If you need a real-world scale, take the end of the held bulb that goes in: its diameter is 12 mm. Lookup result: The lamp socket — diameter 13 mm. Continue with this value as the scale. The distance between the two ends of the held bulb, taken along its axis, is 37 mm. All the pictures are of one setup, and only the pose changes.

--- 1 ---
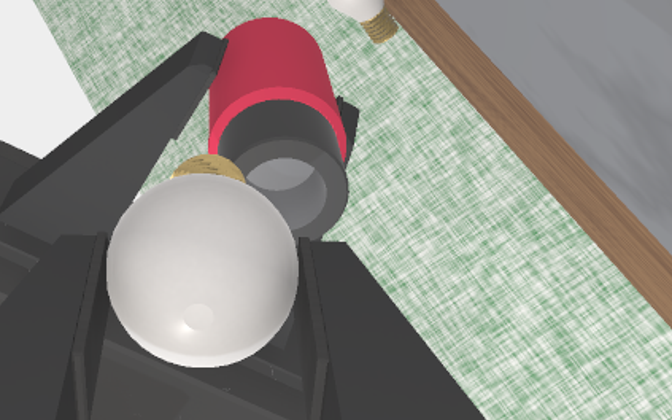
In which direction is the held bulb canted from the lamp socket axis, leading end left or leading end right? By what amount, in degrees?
0 deg

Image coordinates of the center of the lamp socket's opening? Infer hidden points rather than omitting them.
[283, 195]

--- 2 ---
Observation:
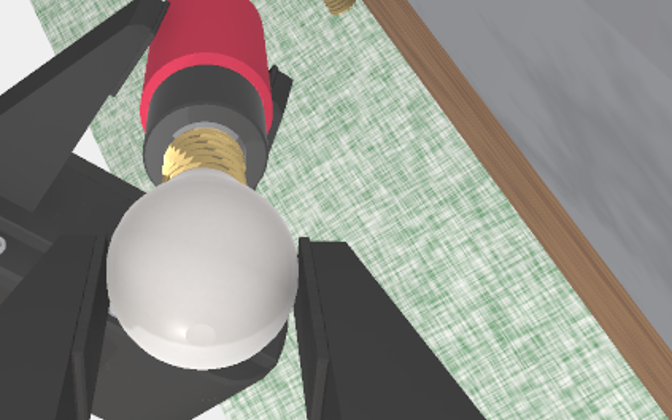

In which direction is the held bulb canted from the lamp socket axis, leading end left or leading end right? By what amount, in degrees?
0 deg

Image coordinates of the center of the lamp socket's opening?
[205, 157]

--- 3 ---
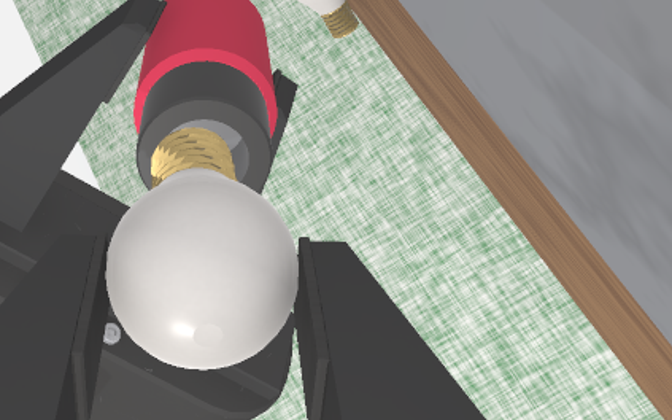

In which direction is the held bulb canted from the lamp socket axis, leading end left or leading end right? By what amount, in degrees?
4 deg left

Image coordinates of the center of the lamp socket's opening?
[204, 159]

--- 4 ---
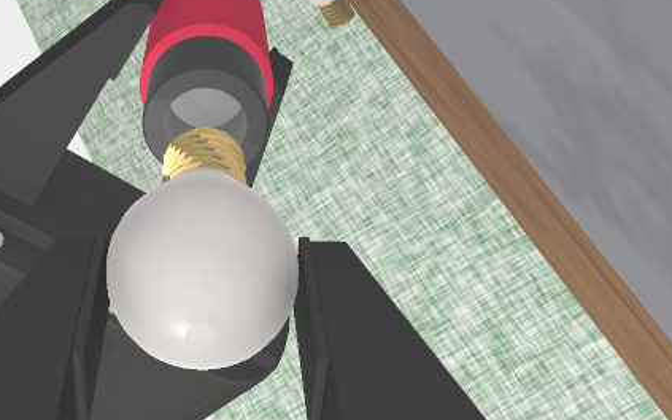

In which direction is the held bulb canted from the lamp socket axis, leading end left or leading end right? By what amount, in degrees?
0 deg

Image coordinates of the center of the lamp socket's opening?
[205, 126]

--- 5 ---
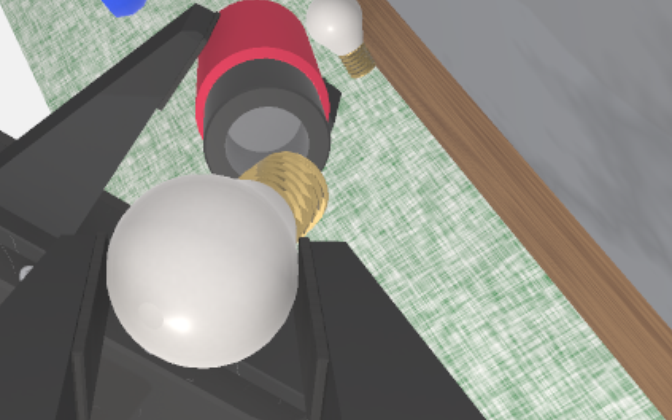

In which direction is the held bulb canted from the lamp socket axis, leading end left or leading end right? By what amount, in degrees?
28 deg right

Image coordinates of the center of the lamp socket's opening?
[266, 145]

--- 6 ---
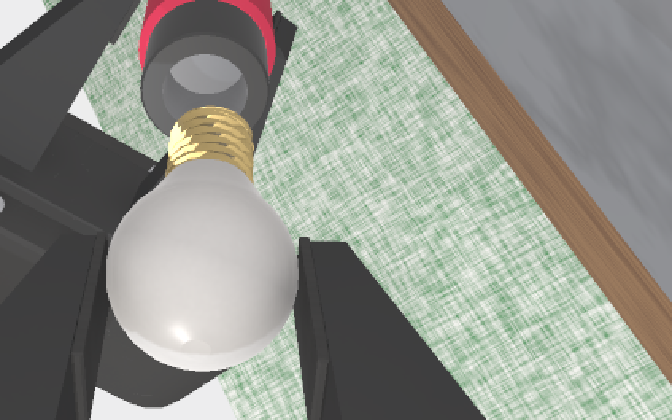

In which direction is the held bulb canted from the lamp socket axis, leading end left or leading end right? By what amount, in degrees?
2 deg right

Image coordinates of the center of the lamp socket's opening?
[204, 93]

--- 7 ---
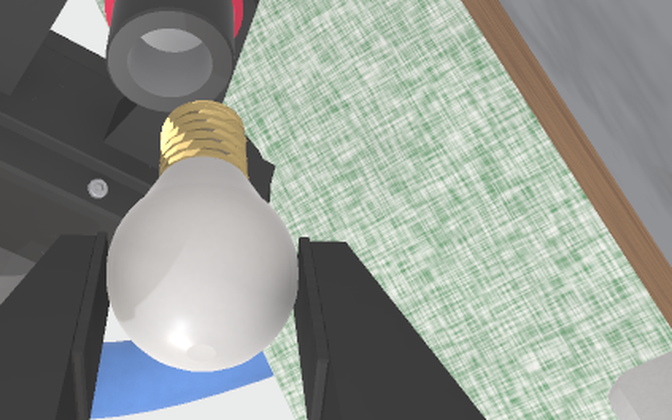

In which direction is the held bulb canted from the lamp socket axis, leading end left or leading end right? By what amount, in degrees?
0 deg

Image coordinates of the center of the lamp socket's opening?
[169, 64]

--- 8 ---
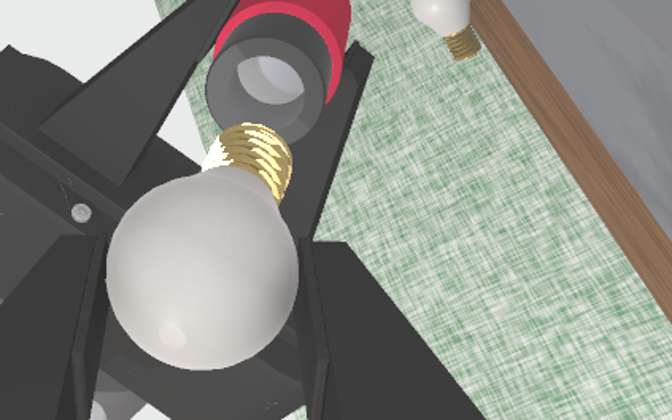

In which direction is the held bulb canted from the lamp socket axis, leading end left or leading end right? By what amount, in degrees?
2 deg right

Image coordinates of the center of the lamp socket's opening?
[264, 94]
